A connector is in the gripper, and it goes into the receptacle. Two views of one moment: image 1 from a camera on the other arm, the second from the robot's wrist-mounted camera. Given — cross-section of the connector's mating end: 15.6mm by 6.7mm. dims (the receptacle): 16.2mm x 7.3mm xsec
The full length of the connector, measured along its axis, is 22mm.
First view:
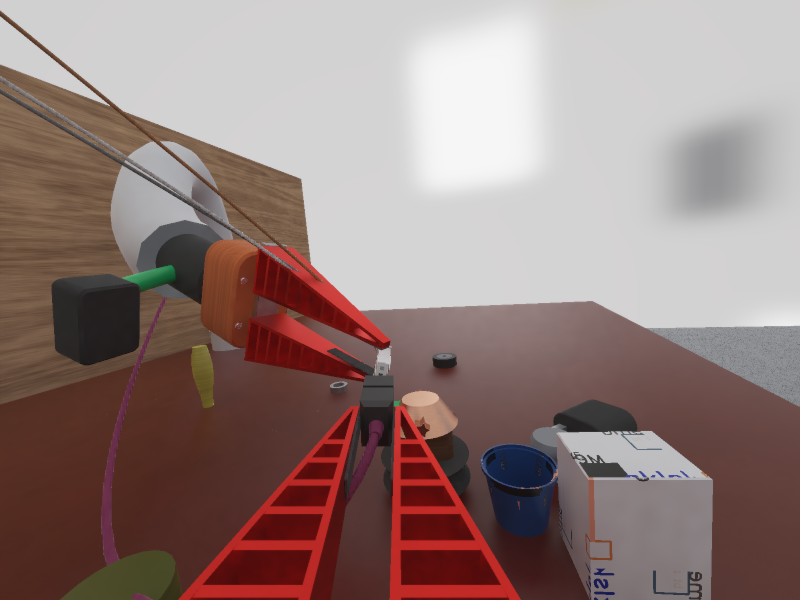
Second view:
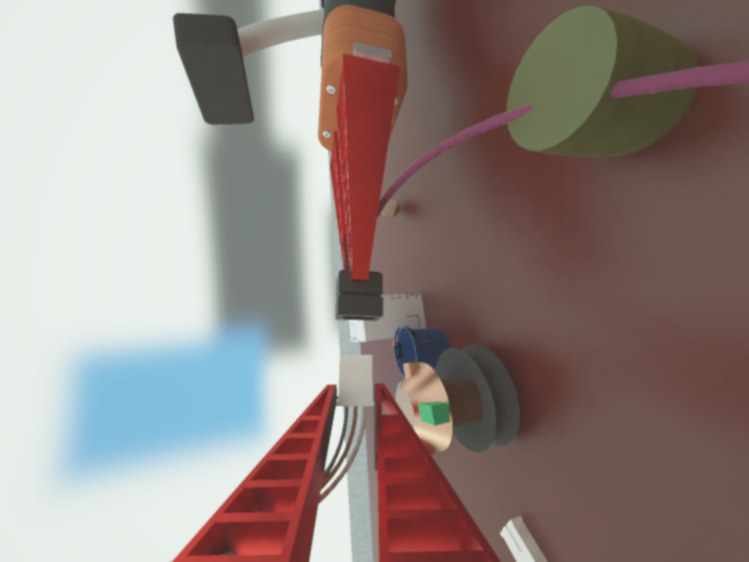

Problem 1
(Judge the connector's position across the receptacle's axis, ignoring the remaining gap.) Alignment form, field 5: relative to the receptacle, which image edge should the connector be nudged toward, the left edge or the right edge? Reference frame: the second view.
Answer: Right edge
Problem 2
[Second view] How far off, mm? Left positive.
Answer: 1.0 mm
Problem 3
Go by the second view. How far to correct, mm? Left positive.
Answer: -1.0 mm
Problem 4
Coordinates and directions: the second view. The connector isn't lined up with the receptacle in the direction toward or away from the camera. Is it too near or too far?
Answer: Too near
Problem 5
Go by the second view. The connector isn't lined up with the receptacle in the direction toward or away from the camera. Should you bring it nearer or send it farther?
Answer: Farther
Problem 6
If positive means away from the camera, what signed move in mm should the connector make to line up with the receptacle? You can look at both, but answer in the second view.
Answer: +0.9 mm
